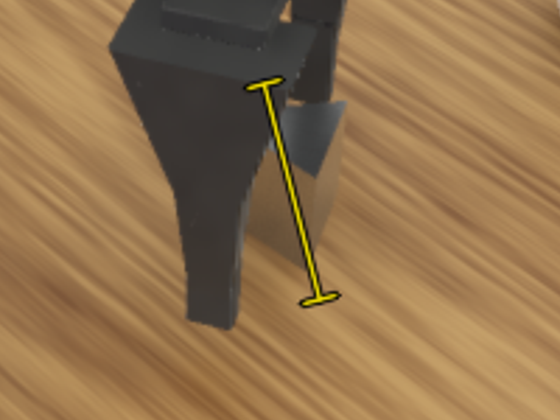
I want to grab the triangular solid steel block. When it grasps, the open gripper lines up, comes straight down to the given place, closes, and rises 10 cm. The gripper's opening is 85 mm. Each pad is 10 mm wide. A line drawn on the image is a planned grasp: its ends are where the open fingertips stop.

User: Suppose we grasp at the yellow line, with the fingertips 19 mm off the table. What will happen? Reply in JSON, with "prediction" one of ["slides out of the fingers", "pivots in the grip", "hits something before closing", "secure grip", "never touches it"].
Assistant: {"prediction": "secure grip"}
